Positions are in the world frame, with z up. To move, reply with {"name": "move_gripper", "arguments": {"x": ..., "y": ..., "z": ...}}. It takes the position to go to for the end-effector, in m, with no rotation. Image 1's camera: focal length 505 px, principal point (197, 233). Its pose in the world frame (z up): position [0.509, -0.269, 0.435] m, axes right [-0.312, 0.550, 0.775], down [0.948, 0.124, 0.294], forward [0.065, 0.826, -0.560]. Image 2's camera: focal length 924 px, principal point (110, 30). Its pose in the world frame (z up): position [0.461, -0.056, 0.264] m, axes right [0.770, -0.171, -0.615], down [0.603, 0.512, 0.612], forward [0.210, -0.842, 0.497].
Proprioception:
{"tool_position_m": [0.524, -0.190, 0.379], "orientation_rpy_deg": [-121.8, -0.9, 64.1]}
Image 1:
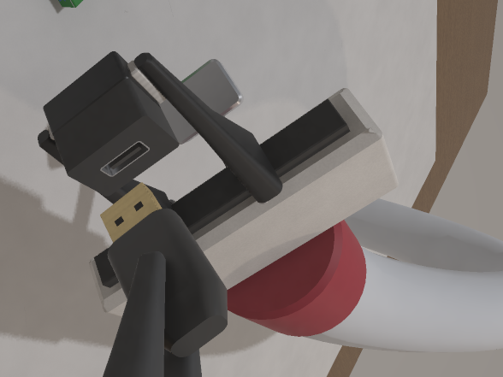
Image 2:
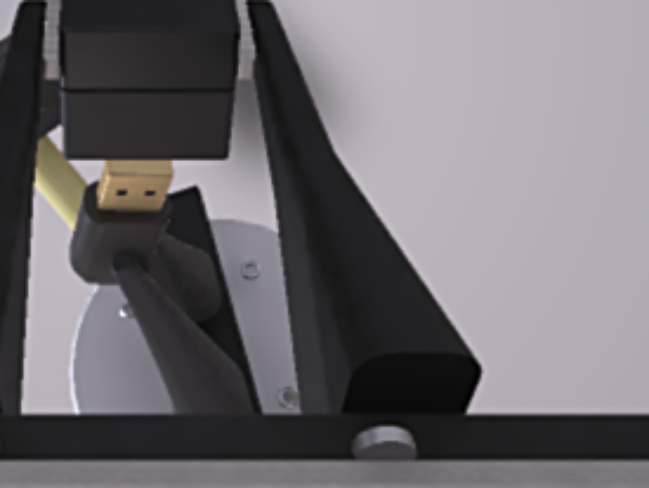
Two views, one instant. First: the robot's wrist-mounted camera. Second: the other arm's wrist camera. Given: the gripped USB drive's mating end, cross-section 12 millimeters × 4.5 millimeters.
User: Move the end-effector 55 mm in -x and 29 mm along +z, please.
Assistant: {"name": "move_gripper", "arguments": {"x": 0.469, "y": -0.190, "z": 0.408}}
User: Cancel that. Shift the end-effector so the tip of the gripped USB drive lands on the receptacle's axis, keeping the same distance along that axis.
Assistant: {"name": "move_gripper", "arguments": {"x": 0.526, "y": -0.180, "z": 0.378}}
